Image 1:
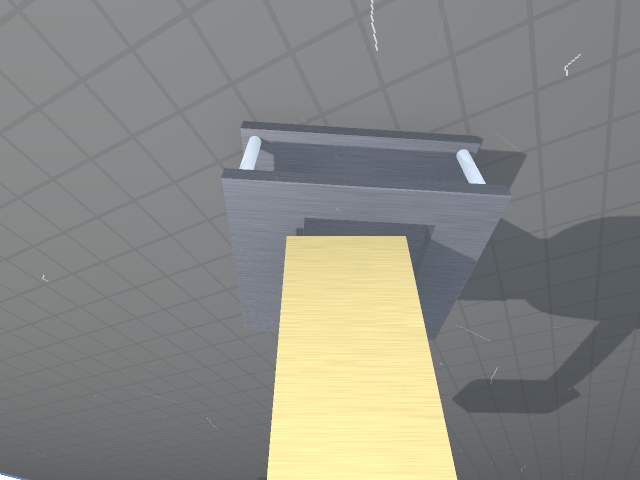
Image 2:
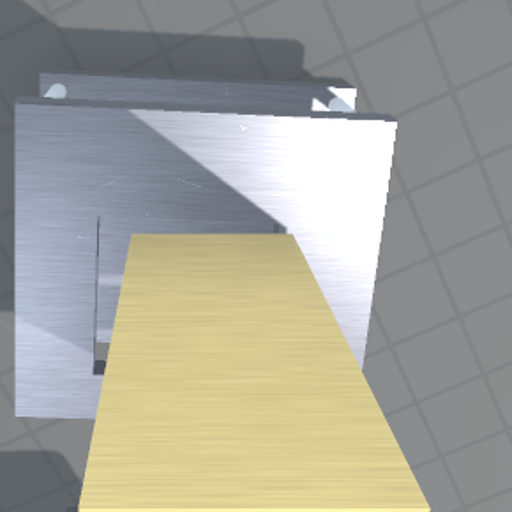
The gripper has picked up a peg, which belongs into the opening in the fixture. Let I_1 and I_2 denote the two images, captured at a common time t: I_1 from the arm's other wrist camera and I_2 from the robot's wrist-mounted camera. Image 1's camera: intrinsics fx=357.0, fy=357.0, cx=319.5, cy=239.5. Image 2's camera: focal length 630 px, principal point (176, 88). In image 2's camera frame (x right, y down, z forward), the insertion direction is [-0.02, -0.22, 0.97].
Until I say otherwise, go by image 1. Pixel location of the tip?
(343, 268)
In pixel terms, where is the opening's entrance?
(361, 265)
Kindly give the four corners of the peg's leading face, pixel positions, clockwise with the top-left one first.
(290, 235), (401, 235), (385, 295), (296, 295)
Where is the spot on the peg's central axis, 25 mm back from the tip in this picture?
(346, 326)
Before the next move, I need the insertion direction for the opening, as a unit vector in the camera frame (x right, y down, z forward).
[0.02, -0.69, 0.72]
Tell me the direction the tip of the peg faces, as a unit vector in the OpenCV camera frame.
[0.00, -0.75, 0.66]
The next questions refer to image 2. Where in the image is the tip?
(211, 308)
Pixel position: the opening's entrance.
(183, 301)
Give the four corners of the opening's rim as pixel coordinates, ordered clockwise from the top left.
(97, 215), (279, 223), (263, 380), (92, 375)
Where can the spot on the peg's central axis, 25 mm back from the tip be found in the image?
(217, 361)
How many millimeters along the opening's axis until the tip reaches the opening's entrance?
2.4 mm
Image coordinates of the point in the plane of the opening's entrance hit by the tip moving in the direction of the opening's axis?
(210, 303)
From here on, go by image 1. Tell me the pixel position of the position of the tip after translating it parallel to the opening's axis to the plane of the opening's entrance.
(343, 264)
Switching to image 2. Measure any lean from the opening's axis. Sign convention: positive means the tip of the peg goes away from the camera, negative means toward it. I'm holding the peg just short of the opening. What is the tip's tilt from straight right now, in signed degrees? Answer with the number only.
5
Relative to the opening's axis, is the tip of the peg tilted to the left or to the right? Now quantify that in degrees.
1 degree right
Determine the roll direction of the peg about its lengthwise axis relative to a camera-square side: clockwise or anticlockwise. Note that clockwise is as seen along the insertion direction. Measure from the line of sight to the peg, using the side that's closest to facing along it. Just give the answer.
clockwise
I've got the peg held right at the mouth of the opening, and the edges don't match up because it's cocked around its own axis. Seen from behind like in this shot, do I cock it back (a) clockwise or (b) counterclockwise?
a
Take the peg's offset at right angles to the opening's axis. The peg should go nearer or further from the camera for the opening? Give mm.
Nearer, 1.4 mm.
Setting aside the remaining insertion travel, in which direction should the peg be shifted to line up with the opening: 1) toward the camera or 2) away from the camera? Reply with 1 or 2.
1
